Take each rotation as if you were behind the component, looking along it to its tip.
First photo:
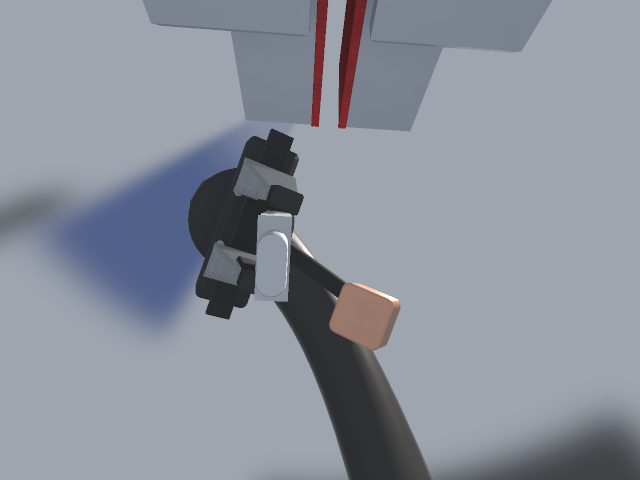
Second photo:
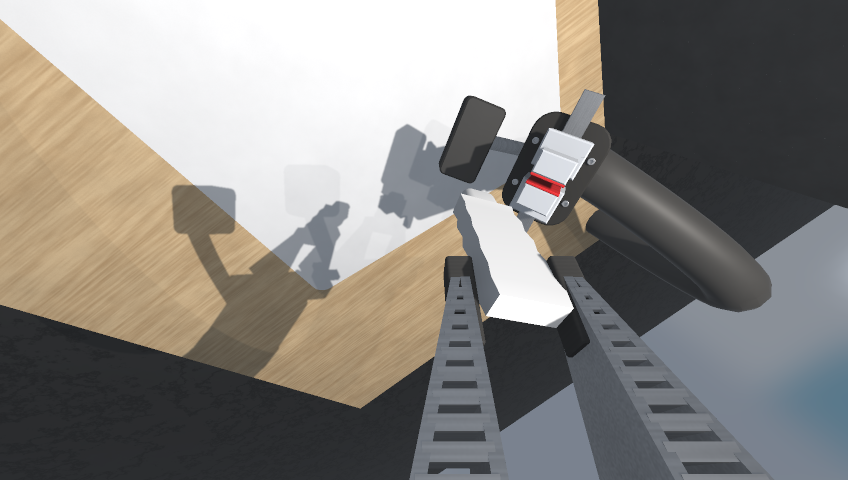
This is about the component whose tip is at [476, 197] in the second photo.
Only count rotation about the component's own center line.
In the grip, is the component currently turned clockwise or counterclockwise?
clockwise
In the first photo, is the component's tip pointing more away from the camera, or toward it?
toward
